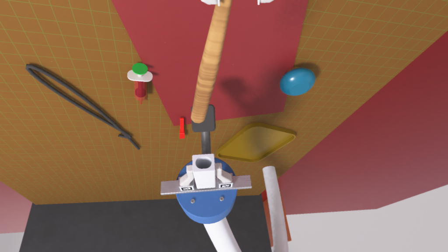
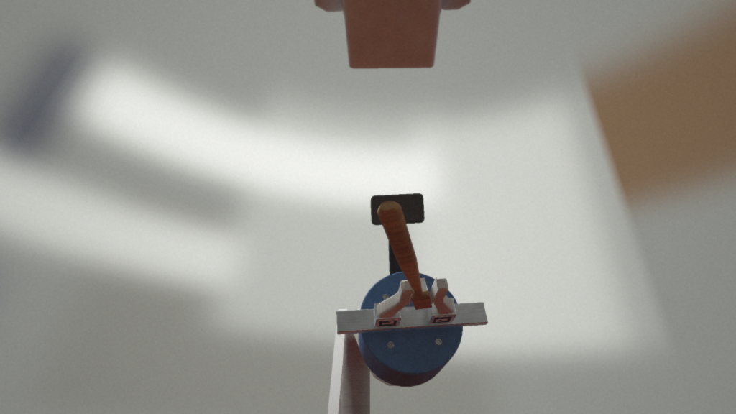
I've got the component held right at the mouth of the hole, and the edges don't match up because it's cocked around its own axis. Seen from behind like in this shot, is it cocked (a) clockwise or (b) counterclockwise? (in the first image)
a

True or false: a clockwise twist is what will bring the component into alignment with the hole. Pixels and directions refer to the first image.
False

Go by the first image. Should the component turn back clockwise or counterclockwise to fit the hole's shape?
counterclockwise

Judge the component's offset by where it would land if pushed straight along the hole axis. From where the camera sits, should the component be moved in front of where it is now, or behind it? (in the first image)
in front

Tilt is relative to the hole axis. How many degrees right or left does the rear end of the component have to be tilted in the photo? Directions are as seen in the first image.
10.0° left.

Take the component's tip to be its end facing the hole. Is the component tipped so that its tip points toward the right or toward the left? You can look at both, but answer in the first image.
Its tip points toward the left.

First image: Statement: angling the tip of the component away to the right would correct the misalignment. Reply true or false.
true
